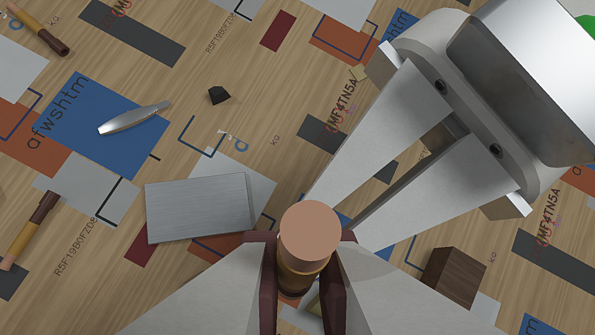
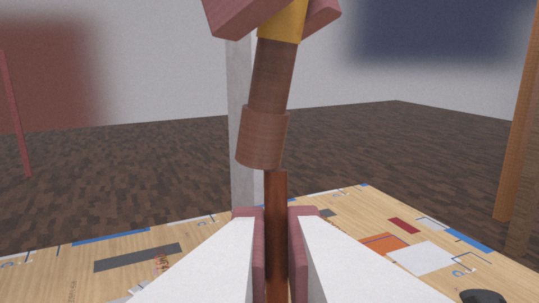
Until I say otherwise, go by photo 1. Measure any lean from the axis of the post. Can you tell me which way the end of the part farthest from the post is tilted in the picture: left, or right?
Right
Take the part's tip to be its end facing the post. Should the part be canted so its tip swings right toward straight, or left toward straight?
Right
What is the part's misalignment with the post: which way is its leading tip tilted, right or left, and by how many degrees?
Left, 1.8 degrees
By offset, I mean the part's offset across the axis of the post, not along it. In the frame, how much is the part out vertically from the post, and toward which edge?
4.7 mm, toward the bottom edge
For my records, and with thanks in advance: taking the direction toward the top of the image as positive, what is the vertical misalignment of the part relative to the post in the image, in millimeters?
-4.7 mm
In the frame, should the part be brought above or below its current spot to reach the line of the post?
Above
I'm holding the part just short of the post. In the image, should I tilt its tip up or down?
Up
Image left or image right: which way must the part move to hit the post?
Image left
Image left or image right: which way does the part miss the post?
Image right
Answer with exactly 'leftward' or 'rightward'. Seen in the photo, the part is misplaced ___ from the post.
rightward
